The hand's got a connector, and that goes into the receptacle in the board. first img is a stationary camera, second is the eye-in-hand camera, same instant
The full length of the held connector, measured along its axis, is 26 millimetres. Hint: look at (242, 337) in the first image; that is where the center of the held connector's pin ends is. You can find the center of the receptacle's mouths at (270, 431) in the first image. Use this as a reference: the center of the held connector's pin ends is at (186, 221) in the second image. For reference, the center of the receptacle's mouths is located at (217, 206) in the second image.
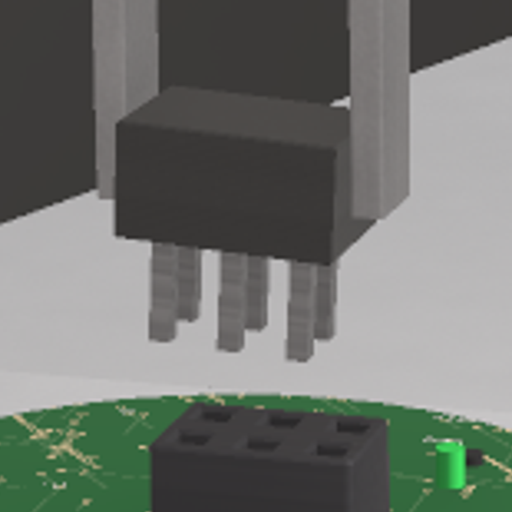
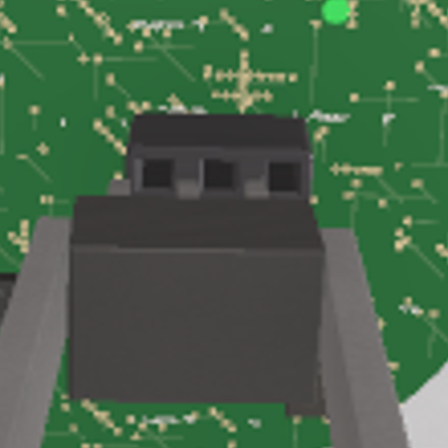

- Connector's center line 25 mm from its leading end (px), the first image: (250, 120)
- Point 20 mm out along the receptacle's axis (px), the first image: (267, 257)
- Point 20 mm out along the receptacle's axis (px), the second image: (218, 279)
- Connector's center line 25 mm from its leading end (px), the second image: (194, 326)
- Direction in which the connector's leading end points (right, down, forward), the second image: [-0.03, -0.28, 0.96]
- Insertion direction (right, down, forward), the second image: [0.02, -0.28, 0.96]
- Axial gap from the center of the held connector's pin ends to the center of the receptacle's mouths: 9.8 mm
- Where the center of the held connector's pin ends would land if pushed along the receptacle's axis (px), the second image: (188, 189)
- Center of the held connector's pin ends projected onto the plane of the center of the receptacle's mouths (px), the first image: (243, 421)
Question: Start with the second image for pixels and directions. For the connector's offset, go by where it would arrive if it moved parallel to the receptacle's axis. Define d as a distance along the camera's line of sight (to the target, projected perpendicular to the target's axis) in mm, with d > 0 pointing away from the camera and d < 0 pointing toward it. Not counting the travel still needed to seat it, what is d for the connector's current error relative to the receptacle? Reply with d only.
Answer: -2.3
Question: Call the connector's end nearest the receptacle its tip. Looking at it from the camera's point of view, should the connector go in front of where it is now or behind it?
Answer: behind
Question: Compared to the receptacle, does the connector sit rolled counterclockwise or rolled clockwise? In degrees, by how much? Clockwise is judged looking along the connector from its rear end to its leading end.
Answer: Clockwise, 0.9 degrees
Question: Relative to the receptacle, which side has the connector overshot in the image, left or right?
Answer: Left
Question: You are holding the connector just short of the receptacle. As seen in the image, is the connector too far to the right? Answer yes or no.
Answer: No
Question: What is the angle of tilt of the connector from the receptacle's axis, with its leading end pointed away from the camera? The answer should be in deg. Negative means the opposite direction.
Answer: 0.0
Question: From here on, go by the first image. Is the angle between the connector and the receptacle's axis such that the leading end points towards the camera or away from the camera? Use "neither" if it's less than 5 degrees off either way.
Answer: neither
